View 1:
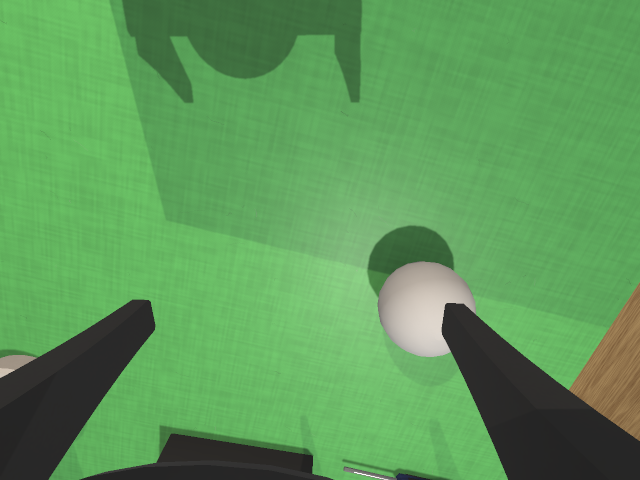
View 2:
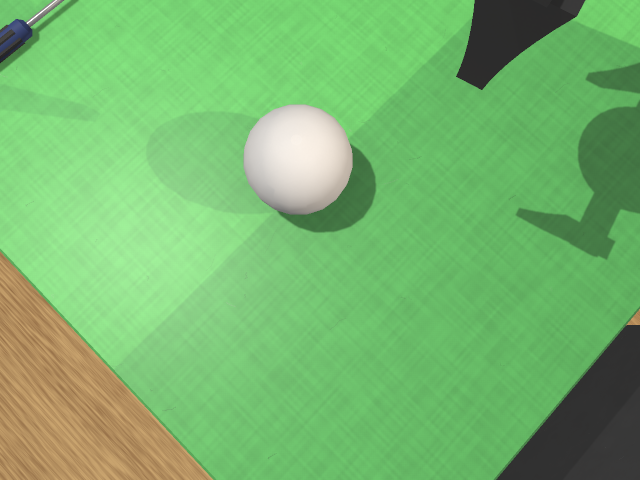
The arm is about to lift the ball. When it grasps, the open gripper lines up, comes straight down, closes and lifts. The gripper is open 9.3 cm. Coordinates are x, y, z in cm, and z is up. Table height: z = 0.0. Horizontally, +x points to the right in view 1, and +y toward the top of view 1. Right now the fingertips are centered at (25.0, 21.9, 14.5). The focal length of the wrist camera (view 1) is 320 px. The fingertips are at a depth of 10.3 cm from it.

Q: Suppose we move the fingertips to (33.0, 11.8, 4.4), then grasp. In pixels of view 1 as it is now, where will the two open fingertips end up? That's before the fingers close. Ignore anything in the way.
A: (359, 358) and (490, 360)

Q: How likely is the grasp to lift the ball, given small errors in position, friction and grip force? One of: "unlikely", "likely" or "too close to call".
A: unlikely

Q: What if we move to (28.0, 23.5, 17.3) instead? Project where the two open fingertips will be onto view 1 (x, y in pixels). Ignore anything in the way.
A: (208, 321) and (635, 327)

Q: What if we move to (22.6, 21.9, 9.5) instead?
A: (157, 254) and (354, 256)
